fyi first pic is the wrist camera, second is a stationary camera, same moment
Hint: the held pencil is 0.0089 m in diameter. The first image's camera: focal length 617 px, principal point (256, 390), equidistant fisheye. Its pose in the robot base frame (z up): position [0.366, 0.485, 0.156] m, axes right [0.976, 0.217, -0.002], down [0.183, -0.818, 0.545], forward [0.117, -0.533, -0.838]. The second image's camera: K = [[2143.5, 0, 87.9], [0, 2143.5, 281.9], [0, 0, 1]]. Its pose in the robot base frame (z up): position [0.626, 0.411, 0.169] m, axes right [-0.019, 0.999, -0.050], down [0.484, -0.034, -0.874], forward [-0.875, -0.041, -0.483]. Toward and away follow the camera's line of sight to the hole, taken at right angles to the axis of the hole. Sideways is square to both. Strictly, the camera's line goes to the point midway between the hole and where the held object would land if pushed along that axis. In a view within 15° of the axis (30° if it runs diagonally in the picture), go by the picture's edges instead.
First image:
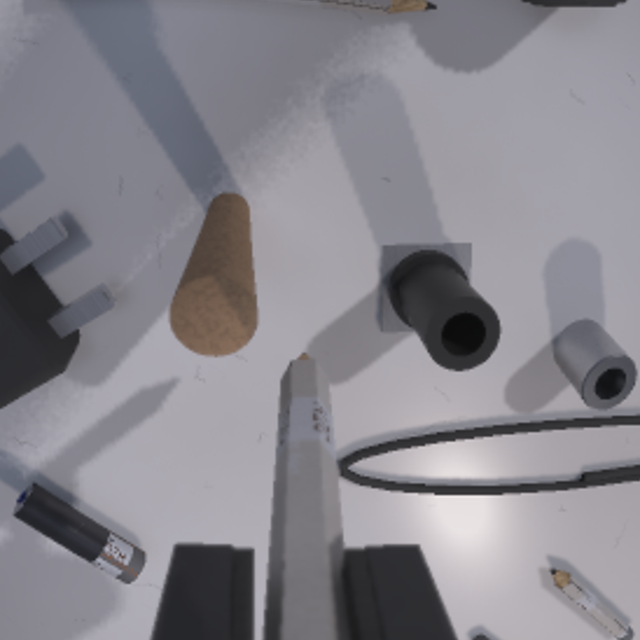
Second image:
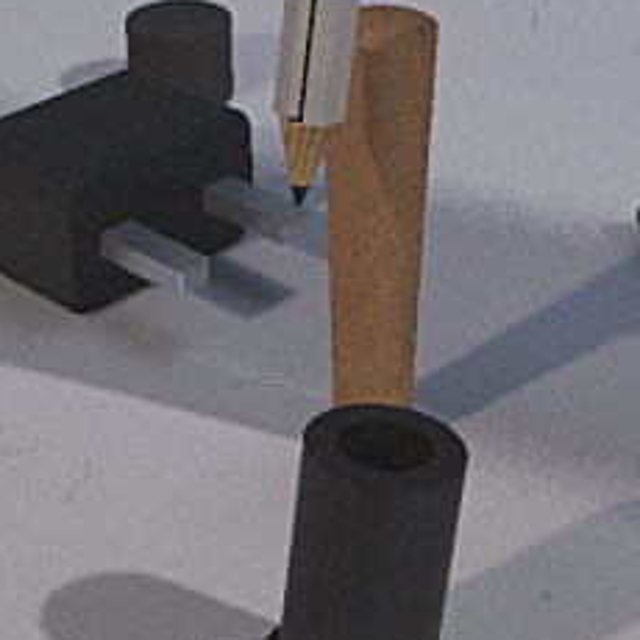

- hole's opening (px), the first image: (463, 334)
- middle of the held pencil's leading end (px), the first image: (304, 354)
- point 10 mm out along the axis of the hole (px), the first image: (477, 352)
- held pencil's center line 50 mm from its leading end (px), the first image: (306, 498)
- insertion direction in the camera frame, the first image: [0.01, -0.45, 0.89]
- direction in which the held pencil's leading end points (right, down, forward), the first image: [0.06, -0.43, 0.90]
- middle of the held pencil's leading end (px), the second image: (298, 204)
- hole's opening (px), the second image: (385, 445)
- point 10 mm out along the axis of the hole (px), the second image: (396, 367)
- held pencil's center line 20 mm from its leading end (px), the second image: (316, 50)
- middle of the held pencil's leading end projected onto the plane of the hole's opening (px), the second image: (288, 289)
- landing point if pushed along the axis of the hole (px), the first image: (300, 333)

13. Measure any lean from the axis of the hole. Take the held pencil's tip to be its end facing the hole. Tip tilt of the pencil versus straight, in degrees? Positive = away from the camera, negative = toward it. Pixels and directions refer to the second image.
-3.3°

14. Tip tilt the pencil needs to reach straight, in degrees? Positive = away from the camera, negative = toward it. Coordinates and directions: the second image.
+3.3°

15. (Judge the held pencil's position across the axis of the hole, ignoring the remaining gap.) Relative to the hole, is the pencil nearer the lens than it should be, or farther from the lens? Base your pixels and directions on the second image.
Farther

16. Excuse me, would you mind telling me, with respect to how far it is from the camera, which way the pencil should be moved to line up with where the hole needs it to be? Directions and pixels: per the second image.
Nearer the camera

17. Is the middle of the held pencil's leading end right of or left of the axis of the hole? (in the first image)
left

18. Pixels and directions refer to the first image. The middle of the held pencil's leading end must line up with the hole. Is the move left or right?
right

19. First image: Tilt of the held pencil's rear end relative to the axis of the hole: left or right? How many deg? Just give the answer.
left, 1.9 deg

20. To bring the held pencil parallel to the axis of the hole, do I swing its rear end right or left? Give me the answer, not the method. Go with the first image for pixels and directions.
right
